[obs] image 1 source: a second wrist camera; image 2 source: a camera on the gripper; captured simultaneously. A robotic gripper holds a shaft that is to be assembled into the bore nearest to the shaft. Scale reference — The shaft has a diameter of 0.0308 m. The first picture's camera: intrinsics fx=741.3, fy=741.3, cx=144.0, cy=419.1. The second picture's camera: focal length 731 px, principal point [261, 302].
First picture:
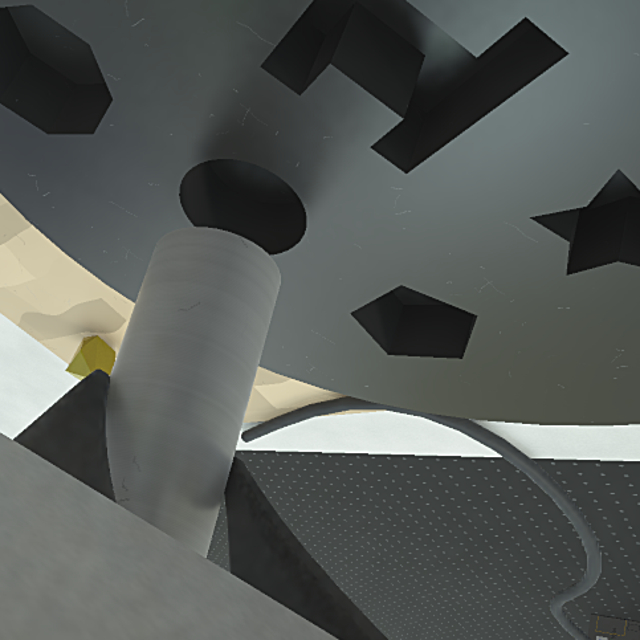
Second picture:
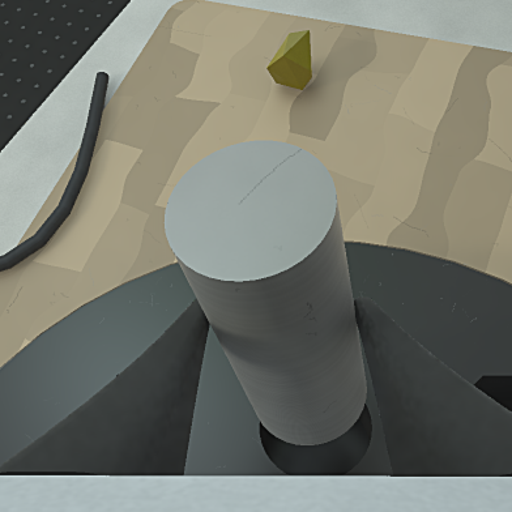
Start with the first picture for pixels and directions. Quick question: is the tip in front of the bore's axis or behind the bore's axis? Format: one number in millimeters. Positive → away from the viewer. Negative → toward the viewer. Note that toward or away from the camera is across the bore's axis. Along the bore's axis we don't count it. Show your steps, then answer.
The first picture: tip at [216, 269], bore at [241, 210]
The second picture: tip at [308, 390], bore at [315, 426]
Let g be the gap along the axis, d the offset away from the first picture's camera, and s the offset to the right in the first picture
s ≈ 0.1 mm
In the first picture it looks 14.4 mm out along the axis: 0.78 g + 0.63 d = 14.4
In the second picture it looks 9.6 mm out along the axis: 0.36 g + 0.92 d - 0.17 s = 9.6
Solving: g = 14.6 mm, d = 4.7 mm
So: 4.7

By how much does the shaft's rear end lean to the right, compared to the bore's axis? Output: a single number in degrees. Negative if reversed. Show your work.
Tip at [216, 269]
50 mm back along its center line: [156, 462]
If it were straight, that would be at [136, 453]
The difference has a component of 22.1 px to the right
At about 4.72 px/mm, that's 22.1 / 4.72 = 4.7 mm
Its rear end leans asin(4.7 / 50) = 5° that way, so its tip points to the left
So: 5

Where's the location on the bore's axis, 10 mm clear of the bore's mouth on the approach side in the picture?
[227, 242]

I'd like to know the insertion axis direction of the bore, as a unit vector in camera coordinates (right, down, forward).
[0.37, -0.85, 0.37]

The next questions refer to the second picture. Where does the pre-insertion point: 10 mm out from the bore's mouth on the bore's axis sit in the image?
[314, 412]

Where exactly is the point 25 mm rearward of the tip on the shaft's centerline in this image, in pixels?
[295, 348]

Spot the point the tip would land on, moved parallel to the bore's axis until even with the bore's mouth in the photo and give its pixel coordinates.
[310, 411]

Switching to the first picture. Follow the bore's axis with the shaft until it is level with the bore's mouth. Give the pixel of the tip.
[236, 222]

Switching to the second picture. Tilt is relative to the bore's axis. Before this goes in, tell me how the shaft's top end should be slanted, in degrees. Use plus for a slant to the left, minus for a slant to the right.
-5°

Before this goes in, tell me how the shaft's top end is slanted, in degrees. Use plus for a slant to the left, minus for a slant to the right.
+5°
